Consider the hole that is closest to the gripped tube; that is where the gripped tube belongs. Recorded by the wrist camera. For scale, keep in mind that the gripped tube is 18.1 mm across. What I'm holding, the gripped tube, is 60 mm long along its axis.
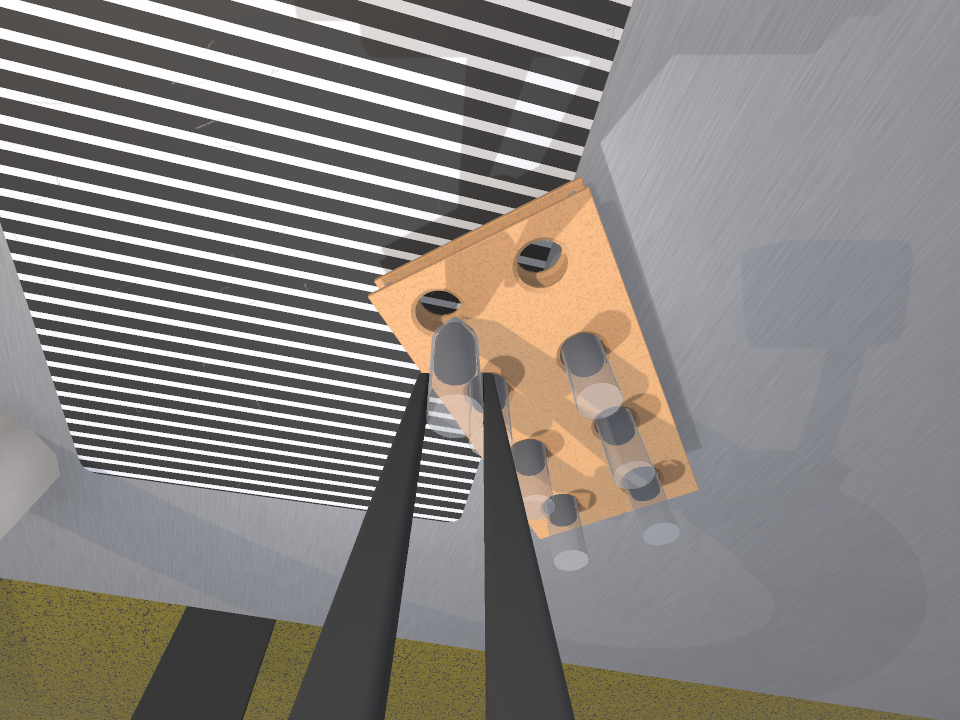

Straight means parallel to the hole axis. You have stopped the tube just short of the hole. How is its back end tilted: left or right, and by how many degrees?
Right, 2.0°

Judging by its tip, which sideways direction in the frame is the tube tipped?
Left

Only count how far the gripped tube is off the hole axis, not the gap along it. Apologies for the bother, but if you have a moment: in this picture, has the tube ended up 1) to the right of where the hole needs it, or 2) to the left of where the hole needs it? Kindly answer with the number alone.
1
